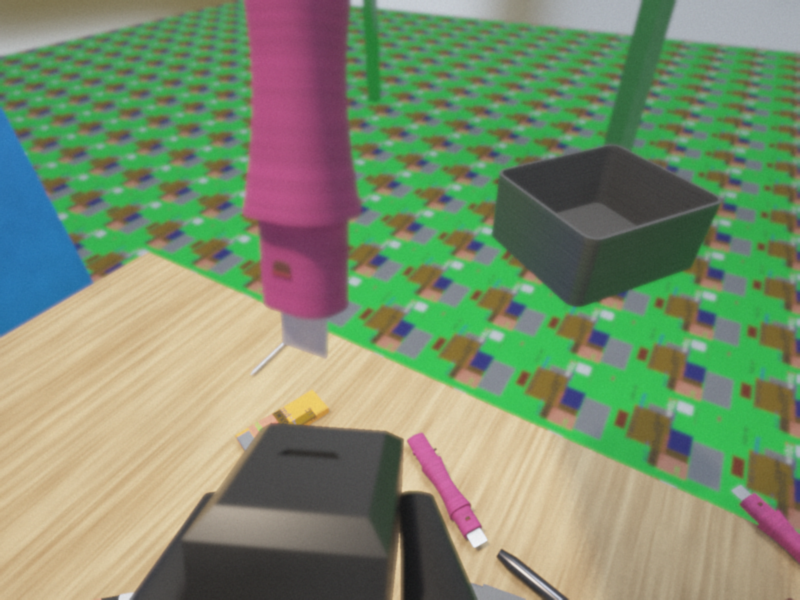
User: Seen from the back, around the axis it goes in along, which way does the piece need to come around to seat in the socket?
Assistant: Counterclockwise
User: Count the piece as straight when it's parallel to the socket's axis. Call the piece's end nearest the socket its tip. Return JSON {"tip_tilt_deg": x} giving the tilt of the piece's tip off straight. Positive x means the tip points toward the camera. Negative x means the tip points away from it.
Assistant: {"tip_tilt_deg": -8}
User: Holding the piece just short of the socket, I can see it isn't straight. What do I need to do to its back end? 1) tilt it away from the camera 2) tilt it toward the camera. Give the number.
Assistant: 1
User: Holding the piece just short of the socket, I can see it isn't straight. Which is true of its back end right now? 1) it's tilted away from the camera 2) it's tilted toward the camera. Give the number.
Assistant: 2
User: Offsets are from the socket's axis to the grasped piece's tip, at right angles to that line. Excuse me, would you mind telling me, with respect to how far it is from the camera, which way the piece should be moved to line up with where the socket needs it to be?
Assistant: Nearer the camera
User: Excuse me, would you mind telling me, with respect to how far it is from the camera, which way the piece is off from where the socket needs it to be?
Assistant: Too far from the camera
